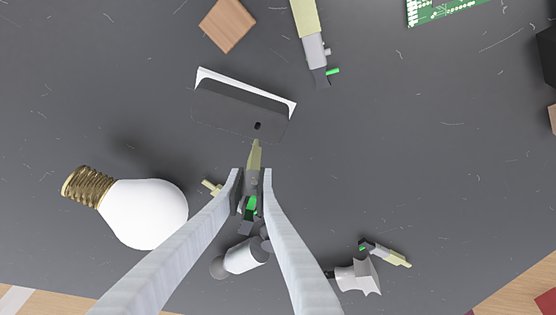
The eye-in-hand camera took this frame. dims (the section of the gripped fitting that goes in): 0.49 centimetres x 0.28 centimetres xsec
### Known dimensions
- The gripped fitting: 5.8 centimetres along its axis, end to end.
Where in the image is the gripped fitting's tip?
(255, 142)
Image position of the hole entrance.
(257, 125)
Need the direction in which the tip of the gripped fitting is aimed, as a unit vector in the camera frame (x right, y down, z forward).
[0.00, -0.60, 0.80]
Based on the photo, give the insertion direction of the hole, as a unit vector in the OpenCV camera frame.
[0.05, -0.65, 0.76]
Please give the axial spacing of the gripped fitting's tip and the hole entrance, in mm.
10.2
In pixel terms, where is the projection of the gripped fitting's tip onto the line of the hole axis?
(255, 136)
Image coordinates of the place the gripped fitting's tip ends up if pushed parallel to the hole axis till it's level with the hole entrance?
(257, 131)
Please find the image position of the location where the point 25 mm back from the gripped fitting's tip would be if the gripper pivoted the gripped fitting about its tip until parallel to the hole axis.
(250, 173)
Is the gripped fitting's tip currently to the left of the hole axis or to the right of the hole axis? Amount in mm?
0.7 mm right
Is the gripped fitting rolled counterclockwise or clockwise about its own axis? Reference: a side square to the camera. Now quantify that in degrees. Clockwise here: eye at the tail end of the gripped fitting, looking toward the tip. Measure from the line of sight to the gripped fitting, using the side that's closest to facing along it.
Unclear from this view: probably between 15 degrees clockwise and 19 degrees counterclockwise. A closer look or another angle would help.
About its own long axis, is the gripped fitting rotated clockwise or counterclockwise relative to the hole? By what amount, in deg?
Can't tell exactly from this view: somewhere between 9 degrees clockwise and 24 degrees counterclockwise. A closer look or another angle would help.
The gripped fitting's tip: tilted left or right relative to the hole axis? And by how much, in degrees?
2 degrees left
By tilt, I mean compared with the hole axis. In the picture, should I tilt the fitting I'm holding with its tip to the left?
No
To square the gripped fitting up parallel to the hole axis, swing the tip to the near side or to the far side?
near side
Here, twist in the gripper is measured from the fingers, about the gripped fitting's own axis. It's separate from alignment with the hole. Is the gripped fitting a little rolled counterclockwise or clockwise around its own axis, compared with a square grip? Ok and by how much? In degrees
Unclear from this view: somewhere between 39 degrees clockwise and 5 degrees clockwise. A closer look or another angle would help.
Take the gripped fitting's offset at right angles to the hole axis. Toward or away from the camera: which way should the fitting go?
Toward the camera
